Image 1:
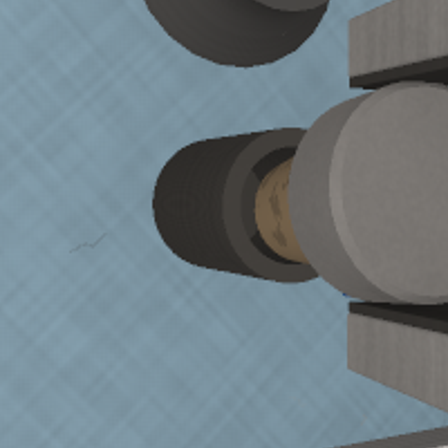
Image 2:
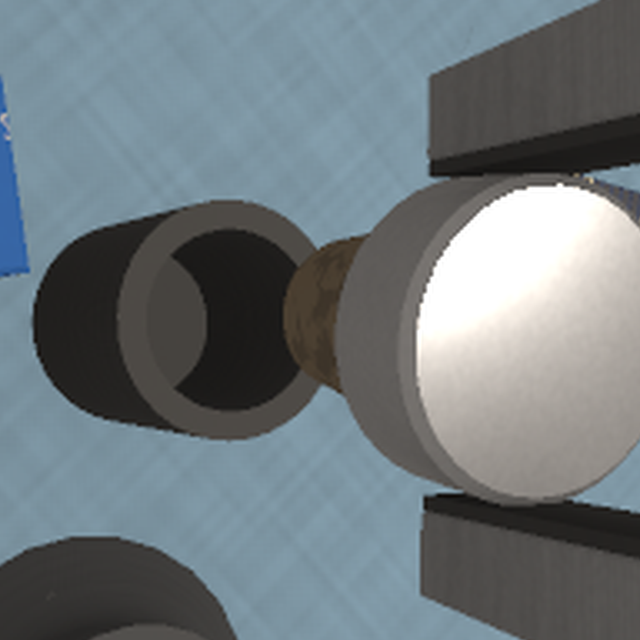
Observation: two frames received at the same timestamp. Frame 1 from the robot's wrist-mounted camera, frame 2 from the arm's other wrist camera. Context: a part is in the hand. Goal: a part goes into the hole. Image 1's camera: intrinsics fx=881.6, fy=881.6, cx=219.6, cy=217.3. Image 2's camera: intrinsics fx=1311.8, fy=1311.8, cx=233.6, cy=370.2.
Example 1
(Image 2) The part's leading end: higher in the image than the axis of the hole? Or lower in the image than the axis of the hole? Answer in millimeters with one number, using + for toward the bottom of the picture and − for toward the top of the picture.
-0.2
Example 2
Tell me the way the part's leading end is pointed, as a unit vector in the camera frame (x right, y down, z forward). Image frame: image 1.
[-0.39, 0.06, 0.92]
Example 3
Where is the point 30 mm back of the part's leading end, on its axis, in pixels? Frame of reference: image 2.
(525, 340)
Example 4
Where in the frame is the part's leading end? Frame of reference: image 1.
(300, 210)
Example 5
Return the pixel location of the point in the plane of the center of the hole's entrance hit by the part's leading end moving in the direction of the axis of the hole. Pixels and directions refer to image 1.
(258, 209)
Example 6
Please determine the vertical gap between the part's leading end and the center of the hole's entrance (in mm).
15.1 mm
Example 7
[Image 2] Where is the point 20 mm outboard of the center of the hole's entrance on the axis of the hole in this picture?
(313, 317)
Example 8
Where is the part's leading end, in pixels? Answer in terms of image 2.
(351, 314)
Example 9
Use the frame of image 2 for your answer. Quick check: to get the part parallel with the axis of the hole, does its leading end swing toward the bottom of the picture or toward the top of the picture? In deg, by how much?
Down, 5°
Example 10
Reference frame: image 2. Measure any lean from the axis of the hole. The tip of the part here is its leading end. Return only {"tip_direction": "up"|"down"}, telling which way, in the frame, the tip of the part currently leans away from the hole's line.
{"tip_direction": "up"}
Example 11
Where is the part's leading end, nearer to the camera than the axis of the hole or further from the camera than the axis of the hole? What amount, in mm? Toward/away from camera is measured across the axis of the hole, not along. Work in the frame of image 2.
Further, 7.0 mm
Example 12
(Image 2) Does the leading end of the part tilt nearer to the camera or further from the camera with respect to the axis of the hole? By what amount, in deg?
0°
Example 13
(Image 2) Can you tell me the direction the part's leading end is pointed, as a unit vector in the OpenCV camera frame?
[-0.41, -0.11, 0.91]
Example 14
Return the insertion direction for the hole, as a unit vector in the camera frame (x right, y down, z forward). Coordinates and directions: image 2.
[-0.40, -0.02, 0.92]
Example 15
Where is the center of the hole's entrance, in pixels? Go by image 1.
(293, 205)
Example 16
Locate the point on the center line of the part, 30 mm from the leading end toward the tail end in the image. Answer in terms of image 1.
(415, 193)
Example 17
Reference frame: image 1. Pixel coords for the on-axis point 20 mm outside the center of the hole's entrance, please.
(355, 206)
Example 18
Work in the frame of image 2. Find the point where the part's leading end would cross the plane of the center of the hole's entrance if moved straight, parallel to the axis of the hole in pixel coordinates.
(287, 316)
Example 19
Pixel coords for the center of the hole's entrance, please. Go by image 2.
(232, 320)
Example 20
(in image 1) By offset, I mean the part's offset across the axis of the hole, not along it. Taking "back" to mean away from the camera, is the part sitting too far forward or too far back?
too far forward
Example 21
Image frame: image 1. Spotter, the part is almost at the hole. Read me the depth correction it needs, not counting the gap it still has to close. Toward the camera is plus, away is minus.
-7.0 mm
